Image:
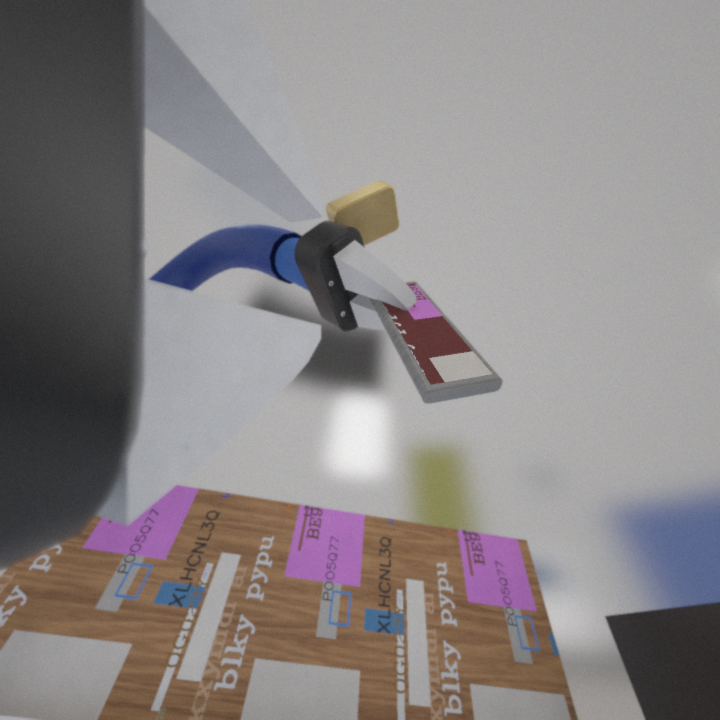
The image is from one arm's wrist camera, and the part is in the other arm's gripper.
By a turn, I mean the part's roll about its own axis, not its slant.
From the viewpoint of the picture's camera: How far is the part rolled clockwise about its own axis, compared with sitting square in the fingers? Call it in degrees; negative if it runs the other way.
16
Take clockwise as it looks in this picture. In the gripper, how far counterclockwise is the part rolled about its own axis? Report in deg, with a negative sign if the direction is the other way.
-16
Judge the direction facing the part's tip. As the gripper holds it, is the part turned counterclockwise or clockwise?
clockwise
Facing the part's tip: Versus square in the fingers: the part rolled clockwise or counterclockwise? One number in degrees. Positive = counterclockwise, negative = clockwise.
-16
